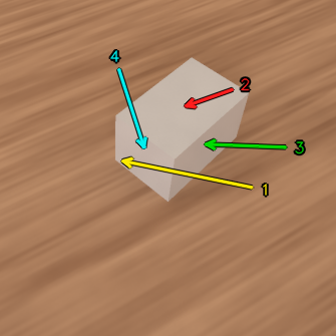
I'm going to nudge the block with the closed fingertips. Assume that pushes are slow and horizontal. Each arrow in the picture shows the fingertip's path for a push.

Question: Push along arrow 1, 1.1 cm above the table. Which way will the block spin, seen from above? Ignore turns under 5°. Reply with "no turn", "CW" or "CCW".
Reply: CW
